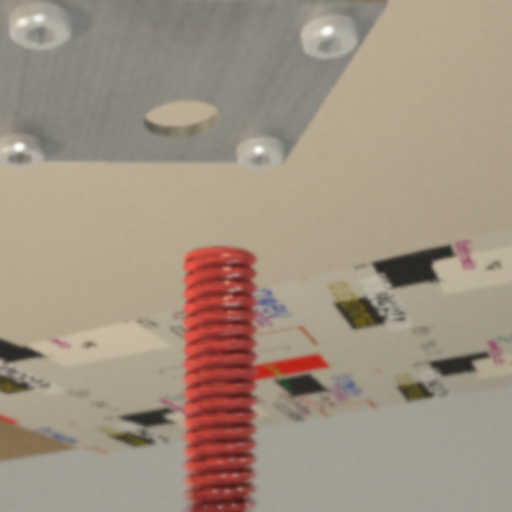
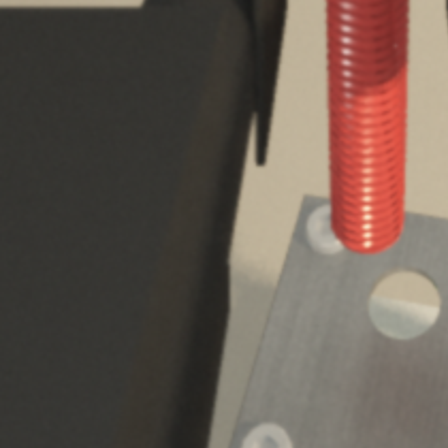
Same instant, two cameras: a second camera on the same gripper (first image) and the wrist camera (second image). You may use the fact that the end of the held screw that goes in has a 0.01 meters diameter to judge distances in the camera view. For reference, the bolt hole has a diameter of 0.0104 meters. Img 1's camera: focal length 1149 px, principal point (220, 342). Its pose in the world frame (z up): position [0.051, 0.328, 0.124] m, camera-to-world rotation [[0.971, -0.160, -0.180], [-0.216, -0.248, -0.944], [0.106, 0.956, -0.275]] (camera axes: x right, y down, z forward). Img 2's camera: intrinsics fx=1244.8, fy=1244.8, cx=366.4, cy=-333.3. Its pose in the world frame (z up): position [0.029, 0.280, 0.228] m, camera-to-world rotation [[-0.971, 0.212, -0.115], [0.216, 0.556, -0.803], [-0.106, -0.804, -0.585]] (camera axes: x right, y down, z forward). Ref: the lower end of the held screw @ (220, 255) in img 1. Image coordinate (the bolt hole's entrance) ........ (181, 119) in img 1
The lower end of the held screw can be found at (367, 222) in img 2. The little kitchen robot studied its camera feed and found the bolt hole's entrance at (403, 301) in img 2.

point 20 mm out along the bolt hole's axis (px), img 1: (196, 257)
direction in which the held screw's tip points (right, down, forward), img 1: [0.00, -0.98, 0.20]
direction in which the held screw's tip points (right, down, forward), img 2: [0.00, 0.85, 0.52]
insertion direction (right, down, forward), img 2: [0.11, 0.80, 0.59]
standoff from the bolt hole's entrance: 20 mm
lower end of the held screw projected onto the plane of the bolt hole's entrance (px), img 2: (382, 297)
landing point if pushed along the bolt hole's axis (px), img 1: (204, 119)
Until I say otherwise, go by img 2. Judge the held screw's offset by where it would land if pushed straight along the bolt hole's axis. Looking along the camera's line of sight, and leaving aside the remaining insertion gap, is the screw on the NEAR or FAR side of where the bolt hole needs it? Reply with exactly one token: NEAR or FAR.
FAR
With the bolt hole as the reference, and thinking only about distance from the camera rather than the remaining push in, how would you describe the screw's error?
Further from the camera than the target
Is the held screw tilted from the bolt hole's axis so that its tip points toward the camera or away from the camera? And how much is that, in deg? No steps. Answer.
toward, 4°
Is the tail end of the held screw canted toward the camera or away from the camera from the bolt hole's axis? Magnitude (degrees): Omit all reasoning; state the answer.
away, 4°
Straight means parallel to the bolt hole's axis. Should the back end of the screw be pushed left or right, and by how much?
Left, 7°
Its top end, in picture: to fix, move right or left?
left
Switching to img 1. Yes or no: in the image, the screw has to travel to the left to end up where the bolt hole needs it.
Yes
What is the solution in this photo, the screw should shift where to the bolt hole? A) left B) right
A
